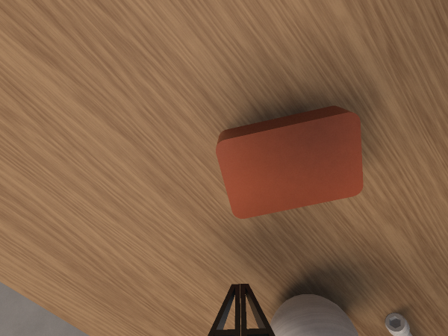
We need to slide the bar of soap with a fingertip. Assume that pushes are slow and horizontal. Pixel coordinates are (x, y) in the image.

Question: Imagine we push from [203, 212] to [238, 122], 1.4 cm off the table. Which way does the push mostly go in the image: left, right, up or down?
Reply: up

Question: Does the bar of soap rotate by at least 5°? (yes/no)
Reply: yes
